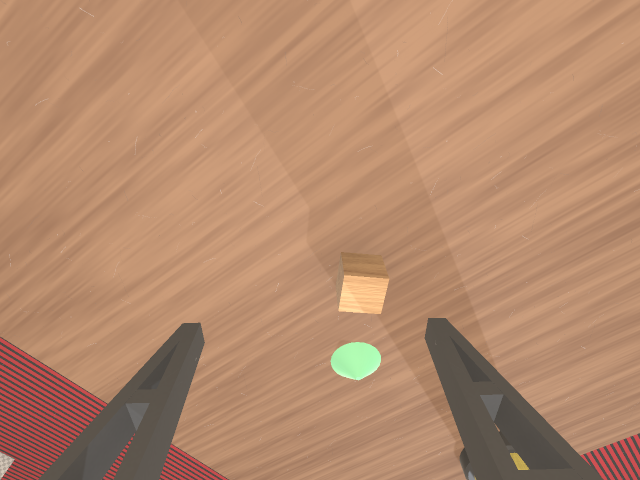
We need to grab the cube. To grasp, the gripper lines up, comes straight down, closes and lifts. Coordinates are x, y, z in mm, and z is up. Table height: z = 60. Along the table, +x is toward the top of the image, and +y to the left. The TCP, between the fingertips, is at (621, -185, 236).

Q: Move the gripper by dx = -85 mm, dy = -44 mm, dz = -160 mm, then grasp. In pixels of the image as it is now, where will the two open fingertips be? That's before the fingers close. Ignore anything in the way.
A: (328, 270) and (409, 269)

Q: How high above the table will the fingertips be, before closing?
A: 16 mm

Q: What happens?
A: It's held firmly, and lifts cleanly.
